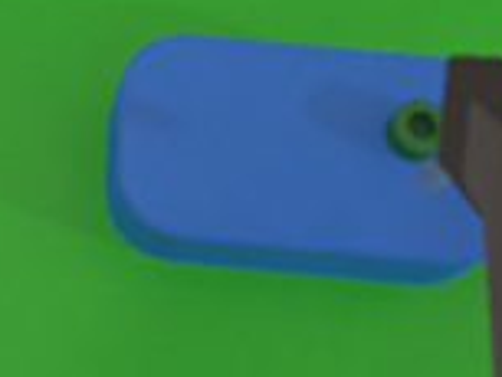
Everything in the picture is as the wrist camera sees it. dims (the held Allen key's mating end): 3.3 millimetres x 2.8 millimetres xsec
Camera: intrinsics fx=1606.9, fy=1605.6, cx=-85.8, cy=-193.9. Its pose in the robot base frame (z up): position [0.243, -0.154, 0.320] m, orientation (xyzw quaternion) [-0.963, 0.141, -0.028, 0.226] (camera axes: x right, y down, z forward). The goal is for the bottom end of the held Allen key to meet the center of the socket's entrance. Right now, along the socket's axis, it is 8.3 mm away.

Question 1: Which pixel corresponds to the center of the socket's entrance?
[422, 125]

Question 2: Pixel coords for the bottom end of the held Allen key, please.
[427, 180]

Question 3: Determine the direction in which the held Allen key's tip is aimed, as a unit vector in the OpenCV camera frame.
[0.00, 0.41, 0.91]

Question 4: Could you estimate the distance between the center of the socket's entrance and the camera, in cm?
21.8 cm

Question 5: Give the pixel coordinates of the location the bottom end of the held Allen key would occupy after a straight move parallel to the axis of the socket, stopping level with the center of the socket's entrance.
[409, 195]

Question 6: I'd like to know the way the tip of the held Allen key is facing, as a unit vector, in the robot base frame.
[0.00, 0.04, -1.00]

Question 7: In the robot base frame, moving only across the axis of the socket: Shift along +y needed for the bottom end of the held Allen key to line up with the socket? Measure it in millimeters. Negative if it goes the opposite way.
8

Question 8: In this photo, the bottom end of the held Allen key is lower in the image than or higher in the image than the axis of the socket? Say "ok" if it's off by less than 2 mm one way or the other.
Lower

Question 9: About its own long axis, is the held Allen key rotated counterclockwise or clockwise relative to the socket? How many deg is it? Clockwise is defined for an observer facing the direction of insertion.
Unclear from this view: somewhere between 20.0 deg clockwise and 10.0 deg counterclockwise. I'd look again from closer, or from another side.

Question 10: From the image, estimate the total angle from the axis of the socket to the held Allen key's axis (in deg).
2.4
